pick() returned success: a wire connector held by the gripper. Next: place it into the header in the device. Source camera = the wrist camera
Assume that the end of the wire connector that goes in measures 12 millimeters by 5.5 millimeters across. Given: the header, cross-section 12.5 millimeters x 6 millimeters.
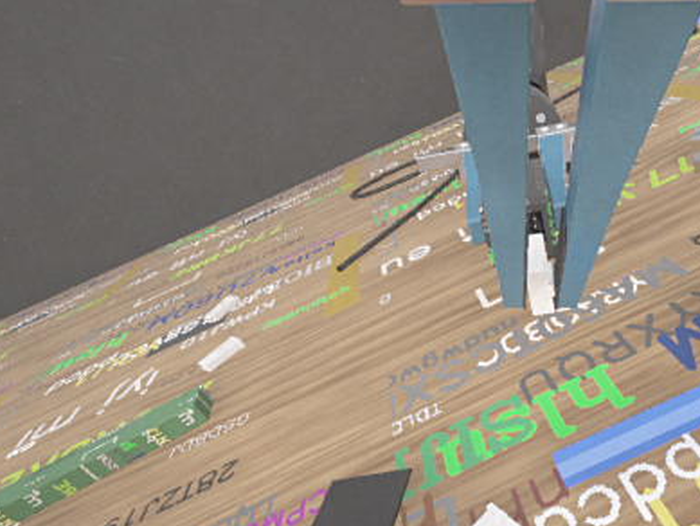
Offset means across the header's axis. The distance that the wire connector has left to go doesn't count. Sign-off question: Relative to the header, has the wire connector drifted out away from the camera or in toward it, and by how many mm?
In toward the camera, 2.7 mm
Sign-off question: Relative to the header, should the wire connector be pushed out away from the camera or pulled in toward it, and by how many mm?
Out away from the camera, 2.7 mm
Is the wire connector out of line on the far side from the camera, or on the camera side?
On the camera side, 2.7 mm.
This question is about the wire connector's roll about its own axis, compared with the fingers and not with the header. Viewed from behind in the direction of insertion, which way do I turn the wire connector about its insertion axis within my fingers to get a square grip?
Clockwise
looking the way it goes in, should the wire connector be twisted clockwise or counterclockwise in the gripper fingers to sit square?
clockwise
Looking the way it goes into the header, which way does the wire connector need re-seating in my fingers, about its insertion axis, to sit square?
Clockwise
